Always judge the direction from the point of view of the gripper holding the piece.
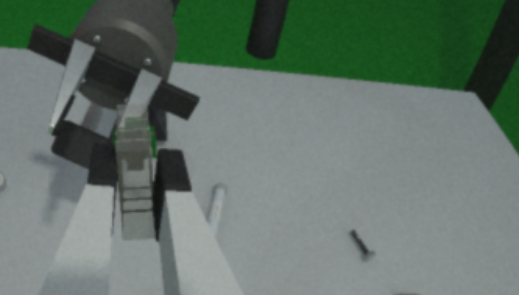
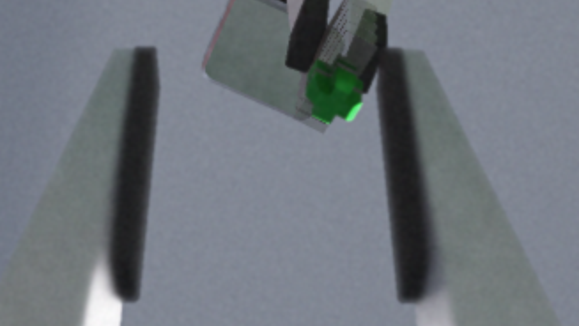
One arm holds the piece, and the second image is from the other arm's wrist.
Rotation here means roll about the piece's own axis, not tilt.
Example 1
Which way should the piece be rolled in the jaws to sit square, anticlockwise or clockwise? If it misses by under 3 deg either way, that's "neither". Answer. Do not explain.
clockwise

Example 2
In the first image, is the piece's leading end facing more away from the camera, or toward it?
away
